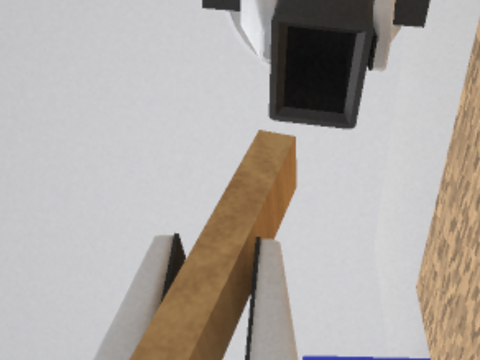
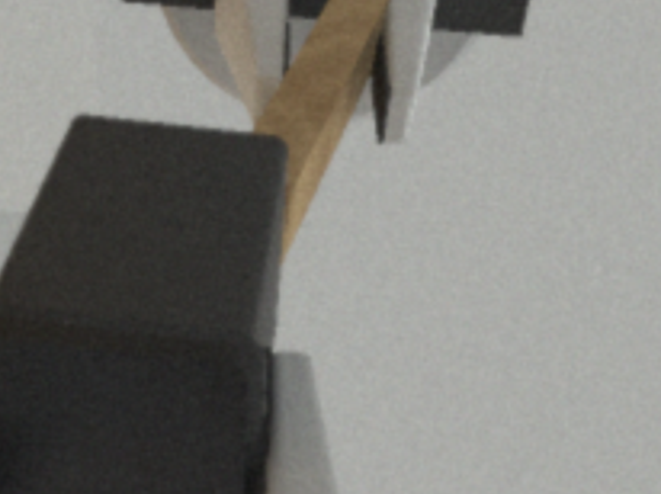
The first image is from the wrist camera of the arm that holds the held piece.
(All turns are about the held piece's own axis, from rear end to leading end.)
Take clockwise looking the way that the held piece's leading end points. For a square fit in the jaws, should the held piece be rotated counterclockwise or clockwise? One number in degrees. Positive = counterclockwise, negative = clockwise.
-3

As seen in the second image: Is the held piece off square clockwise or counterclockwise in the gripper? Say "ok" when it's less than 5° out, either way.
ok
